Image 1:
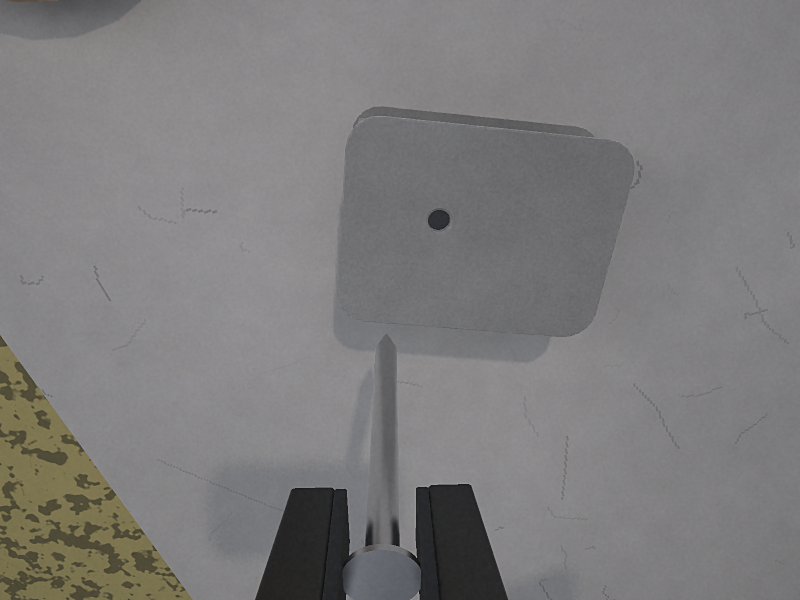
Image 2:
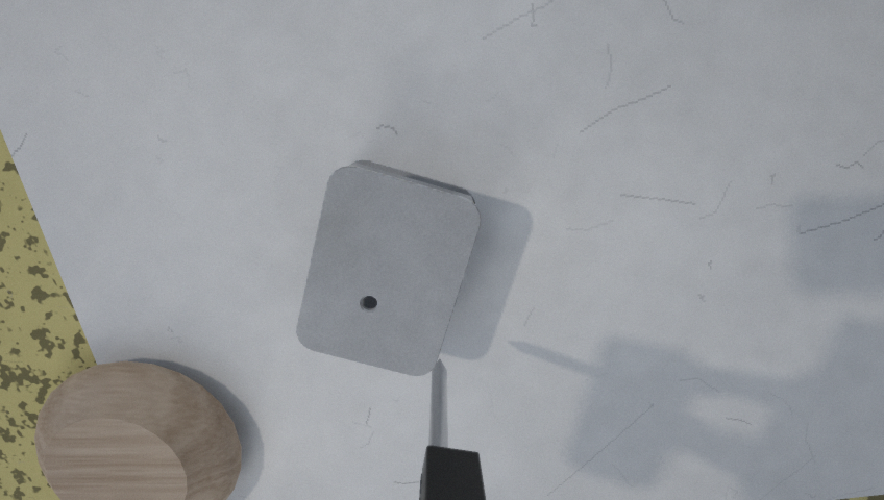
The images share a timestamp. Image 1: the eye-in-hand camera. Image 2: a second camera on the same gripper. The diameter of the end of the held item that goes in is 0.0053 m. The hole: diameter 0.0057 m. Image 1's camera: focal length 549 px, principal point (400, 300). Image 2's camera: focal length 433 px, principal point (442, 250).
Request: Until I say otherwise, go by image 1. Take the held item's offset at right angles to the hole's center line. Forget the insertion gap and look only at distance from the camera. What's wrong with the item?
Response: Too far from the camera.
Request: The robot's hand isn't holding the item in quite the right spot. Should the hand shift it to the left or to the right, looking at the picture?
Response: It should shift it to the right.
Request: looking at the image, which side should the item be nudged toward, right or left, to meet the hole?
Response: right
